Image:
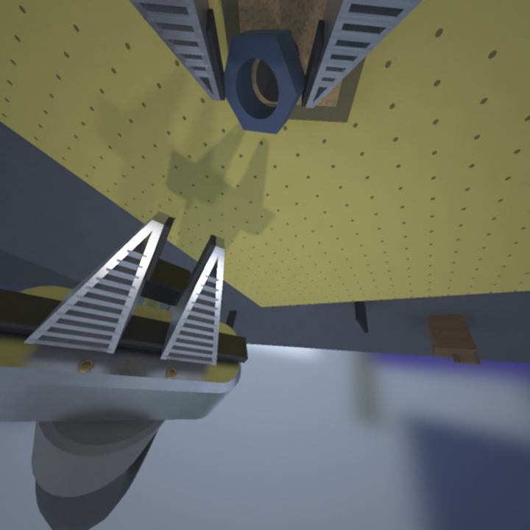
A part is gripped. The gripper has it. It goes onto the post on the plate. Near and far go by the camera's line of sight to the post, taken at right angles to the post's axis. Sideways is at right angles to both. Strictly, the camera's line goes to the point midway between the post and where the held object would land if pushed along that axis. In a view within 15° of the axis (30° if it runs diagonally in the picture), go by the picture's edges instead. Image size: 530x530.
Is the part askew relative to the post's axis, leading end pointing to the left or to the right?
right
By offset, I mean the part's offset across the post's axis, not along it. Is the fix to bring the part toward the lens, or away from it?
Away from the lens, 1.0 mm.
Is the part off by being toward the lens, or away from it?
Toward the lens, 1.0 mm.
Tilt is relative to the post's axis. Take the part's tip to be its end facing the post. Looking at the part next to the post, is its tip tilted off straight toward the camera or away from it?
Its tip is tilted off toward the camera.
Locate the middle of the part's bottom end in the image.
[270, 80]
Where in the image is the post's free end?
[273, 79]
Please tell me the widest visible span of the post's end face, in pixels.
47
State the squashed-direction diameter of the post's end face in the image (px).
34
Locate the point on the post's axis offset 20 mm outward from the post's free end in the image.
[267, 92]
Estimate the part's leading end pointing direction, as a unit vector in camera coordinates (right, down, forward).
[0.38, -0.78, 0.51]
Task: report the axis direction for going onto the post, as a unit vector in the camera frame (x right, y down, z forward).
[0.18, -0.82, 0.54]
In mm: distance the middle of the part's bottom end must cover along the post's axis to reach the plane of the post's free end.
7.9 mm
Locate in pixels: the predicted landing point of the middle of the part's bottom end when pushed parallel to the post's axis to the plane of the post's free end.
[273, 75]
